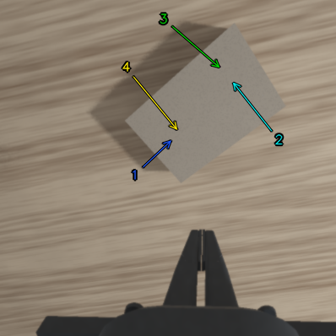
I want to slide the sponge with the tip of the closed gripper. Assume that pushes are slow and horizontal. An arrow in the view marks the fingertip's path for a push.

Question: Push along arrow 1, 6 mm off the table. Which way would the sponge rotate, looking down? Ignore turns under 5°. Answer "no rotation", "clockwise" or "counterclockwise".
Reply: no rotation
